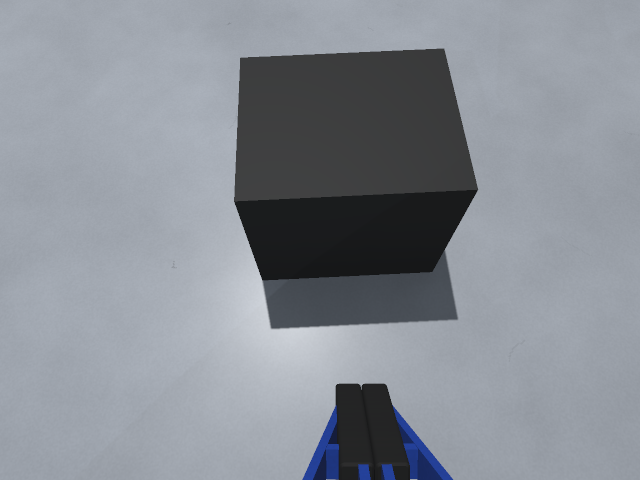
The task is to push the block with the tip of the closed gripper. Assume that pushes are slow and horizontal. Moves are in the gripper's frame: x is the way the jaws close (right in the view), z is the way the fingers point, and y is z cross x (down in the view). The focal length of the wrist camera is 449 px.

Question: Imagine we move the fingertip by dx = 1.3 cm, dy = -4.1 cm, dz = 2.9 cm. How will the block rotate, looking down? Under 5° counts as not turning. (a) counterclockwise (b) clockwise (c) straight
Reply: a

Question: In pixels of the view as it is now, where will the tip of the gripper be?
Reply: [394, 241]

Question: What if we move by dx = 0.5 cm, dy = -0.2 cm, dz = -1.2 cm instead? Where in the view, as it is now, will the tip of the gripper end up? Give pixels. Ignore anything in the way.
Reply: [384, 412]
